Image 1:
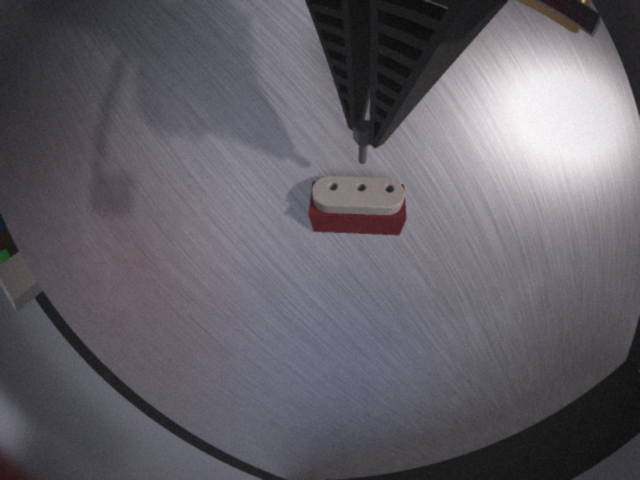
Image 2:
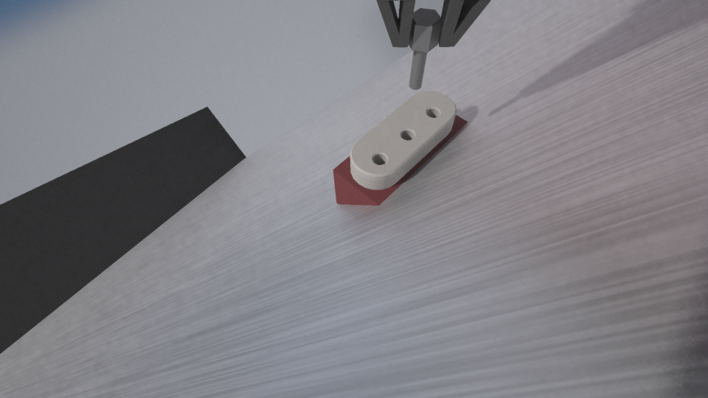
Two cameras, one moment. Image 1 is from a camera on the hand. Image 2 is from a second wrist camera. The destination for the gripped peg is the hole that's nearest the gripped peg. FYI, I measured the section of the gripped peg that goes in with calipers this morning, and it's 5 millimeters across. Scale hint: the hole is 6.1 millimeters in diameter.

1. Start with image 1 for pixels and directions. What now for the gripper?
It's lined up and straight, so slide it straight in.
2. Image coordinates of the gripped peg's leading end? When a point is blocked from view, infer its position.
(362,161)
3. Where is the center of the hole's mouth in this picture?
(361,187)
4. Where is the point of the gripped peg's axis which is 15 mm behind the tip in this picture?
(363,144)
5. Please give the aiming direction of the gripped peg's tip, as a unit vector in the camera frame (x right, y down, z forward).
[0.11, 0.37, 0.92]
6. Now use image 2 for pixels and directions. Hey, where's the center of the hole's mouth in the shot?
(407,134)
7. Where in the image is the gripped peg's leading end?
(415,86)
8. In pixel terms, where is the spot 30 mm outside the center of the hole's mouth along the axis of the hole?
(416,82)
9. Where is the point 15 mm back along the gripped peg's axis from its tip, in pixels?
(420,53)
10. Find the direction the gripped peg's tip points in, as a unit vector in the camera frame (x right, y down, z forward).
[0.02, 0.54, 0.84]
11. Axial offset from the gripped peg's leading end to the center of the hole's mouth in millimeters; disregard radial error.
27.8 mm
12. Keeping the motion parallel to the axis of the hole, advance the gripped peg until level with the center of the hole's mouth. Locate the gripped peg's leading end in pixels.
(407,134)
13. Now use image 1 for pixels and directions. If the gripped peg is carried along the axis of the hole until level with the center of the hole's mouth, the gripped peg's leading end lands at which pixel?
(361,187)
